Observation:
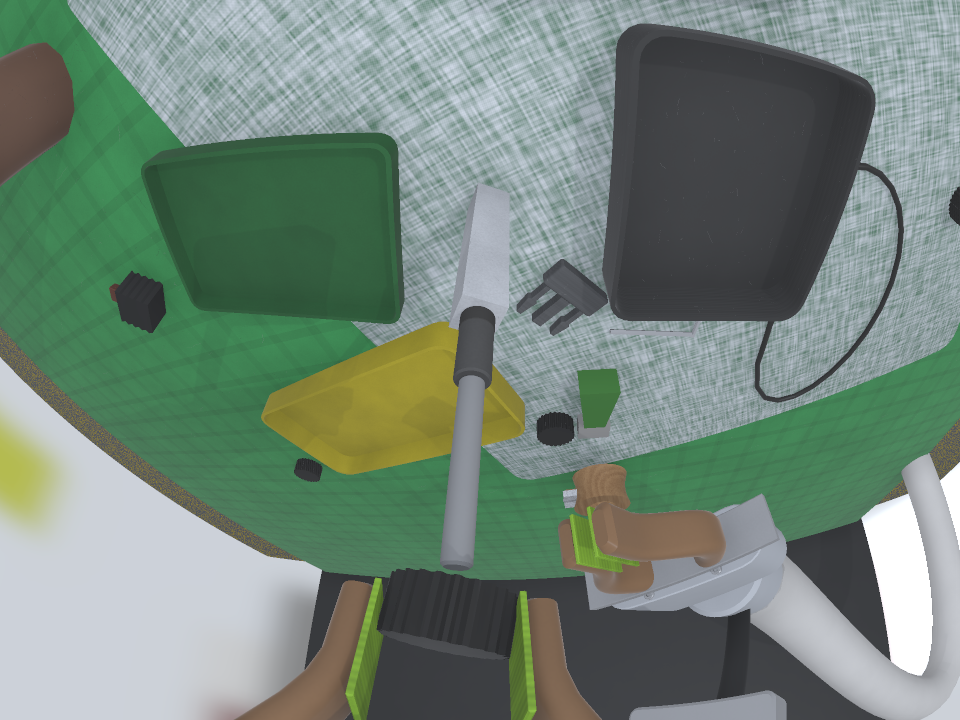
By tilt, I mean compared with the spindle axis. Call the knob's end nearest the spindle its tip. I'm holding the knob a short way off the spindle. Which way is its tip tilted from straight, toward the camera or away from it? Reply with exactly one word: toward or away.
away
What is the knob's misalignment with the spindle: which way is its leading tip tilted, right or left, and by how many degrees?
Right, 7 degrees
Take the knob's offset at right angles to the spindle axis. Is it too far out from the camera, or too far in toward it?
Too far out from the camera, 2 mm.
